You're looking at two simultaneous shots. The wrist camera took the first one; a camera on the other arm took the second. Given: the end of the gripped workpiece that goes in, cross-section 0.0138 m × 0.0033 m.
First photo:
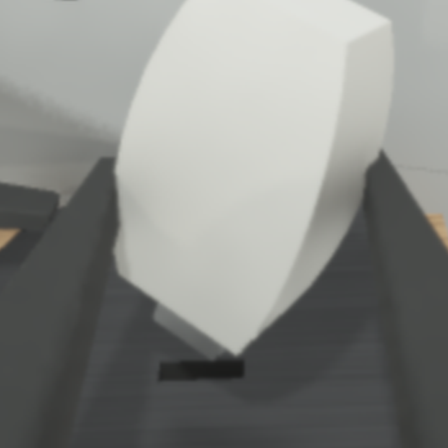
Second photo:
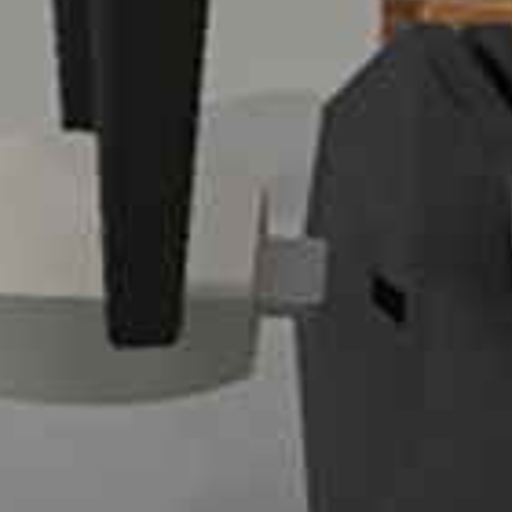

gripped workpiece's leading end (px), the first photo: (188, 336)
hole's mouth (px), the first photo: (201, 370)
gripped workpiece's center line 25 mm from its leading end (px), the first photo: (227, 219)
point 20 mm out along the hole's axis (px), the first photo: (195, 277)
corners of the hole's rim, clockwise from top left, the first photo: (160, 361), (244, 358), (243, 378), (157, 381)
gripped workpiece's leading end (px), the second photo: (324, 278)
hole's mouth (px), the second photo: (388, 298)
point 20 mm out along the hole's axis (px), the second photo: (260, 304)
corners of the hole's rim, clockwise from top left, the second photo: (372, 269), (406, 295), (405, 329), (371, 301)
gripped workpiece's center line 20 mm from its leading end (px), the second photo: (191, 272)
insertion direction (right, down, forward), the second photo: [0.98, -0.04, 0.21]
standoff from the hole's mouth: 1.07 cm
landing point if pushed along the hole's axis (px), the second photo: (393, 276)
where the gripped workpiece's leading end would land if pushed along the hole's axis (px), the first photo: (191, 385)
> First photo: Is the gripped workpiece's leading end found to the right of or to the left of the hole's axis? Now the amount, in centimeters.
left, 0.20 cm
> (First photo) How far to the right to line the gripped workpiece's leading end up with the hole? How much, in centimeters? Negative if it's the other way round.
0.20
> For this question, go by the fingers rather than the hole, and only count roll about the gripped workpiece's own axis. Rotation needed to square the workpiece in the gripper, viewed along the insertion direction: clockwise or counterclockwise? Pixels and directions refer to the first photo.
Counterclockwise
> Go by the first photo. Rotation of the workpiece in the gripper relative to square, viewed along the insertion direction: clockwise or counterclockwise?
Clockwise
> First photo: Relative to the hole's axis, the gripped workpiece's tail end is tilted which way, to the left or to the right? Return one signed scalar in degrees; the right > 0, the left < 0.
19
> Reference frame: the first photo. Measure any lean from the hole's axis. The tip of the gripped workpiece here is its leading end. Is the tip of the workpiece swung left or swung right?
It's swung left.
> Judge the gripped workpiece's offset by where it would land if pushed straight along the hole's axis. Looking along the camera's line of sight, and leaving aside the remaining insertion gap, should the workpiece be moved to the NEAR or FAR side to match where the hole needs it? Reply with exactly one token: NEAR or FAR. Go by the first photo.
FAR
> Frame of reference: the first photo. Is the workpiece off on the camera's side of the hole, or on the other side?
the camera's side
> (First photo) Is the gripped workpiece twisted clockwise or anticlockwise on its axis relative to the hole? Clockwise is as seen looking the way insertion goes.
clockwise
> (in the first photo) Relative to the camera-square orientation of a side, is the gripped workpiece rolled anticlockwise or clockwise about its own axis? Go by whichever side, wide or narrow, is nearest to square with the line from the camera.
clockwise
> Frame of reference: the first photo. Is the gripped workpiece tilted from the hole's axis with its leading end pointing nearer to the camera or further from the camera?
further
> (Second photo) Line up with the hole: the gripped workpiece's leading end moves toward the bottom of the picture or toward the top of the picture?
down
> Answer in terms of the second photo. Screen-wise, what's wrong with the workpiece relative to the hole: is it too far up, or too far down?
It's too far up on the screen.
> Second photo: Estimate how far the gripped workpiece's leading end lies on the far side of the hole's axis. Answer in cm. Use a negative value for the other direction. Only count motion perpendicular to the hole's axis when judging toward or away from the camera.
-0.25
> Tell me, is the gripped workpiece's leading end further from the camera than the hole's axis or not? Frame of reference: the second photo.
no
